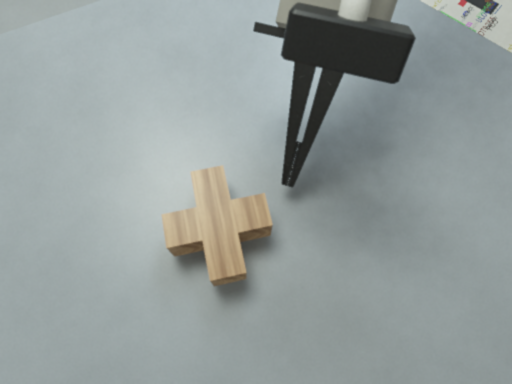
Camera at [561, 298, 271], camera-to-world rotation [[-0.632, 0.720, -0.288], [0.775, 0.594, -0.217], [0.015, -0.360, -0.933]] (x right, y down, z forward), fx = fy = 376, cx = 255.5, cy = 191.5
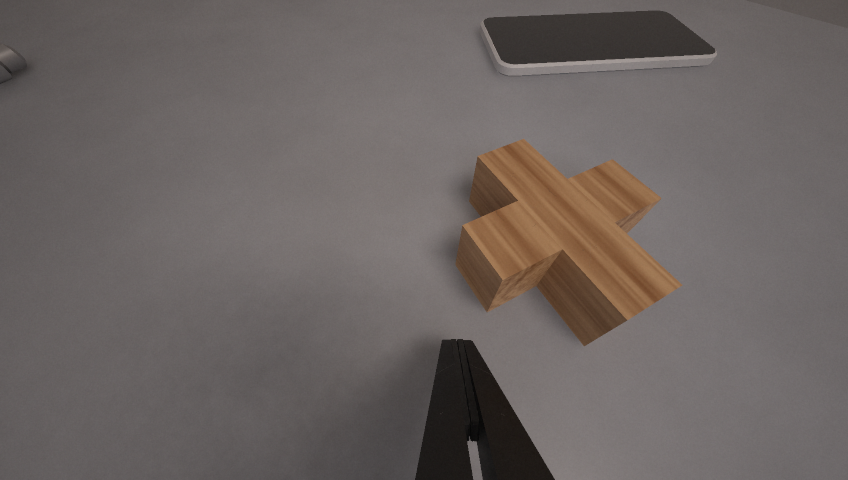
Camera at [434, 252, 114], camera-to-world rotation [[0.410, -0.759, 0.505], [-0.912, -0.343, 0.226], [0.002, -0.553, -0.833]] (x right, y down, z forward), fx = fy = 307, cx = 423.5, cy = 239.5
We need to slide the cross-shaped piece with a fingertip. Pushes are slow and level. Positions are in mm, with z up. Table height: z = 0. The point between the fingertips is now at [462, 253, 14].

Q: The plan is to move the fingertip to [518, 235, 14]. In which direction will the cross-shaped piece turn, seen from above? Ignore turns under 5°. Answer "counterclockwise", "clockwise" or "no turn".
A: no turn
